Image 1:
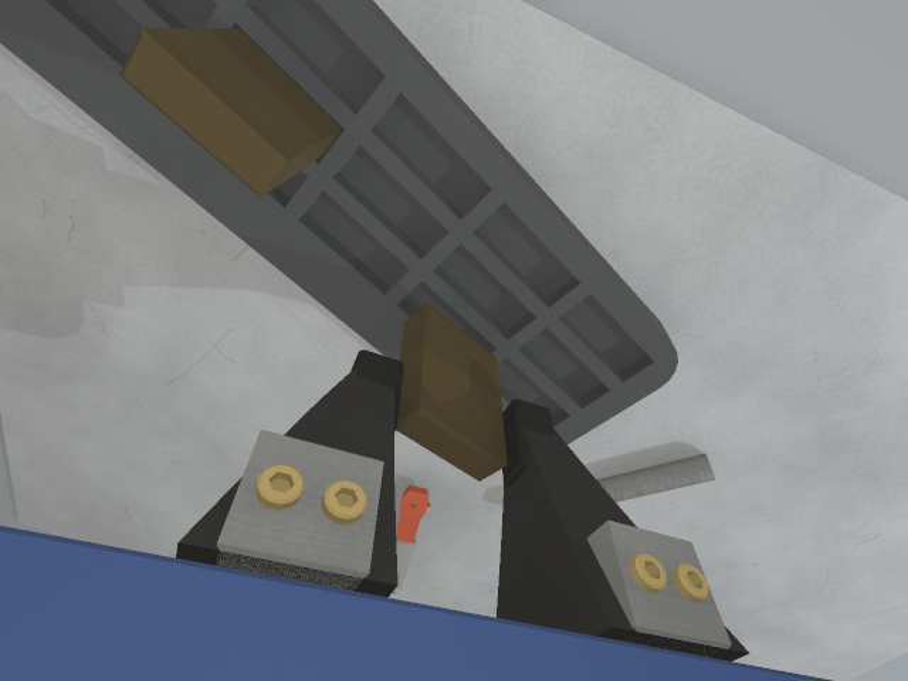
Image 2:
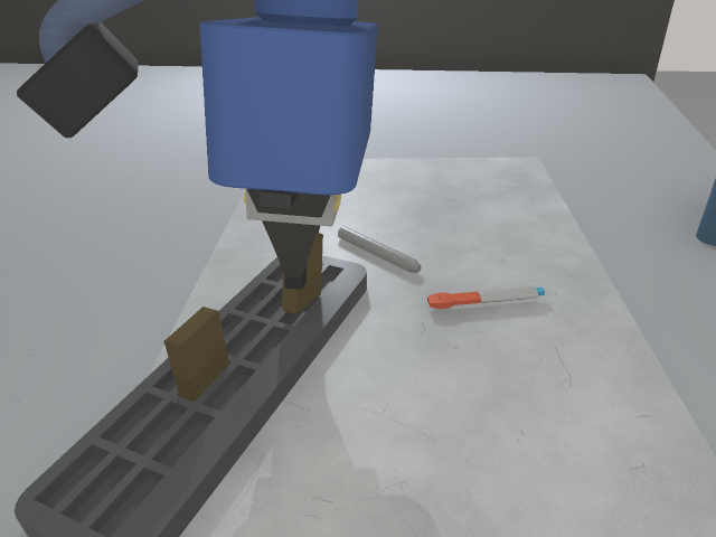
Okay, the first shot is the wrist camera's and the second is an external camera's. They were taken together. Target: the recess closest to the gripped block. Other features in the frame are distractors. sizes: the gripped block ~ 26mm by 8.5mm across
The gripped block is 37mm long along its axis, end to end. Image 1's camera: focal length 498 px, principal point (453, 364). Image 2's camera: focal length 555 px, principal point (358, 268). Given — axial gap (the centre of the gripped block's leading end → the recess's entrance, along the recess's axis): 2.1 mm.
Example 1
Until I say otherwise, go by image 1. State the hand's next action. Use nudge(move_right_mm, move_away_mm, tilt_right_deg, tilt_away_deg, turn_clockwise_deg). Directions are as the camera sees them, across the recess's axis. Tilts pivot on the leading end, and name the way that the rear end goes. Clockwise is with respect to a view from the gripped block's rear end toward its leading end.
nudge(-1.7, -2.0, -6, -6, -1)
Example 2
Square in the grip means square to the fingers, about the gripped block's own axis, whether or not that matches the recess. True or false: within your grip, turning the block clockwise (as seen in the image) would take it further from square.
True
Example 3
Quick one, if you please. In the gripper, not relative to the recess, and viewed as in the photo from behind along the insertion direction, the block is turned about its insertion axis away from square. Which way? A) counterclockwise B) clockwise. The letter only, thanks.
B
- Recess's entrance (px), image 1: (447, 327)
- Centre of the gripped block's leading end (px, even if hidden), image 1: (452, 338)
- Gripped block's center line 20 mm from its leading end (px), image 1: (452, 391)
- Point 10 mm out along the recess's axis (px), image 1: (443, 347)
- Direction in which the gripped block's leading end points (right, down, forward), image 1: [0.00, -0.66, 0.75]
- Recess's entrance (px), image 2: (299, 308)
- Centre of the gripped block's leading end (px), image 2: (302, 303)
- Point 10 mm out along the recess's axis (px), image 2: (297, 293)
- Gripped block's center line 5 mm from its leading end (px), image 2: (302, 295)
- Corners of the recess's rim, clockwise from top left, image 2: (303, 293), (319, 297), (294, 326), (277, 321)
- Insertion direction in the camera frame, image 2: [0.03, 0.84, 0.54]
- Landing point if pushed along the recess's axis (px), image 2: (302, 306)
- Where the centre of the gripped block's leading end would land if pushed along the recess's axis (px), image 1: (452, 334)
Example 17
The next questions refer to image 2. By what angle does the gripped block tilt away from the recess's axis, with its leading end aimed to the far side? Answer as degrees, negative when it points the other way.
-6
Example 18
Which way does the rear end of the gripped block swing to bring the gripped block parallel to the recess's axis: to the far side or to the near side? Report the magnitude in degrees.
6° to the near side
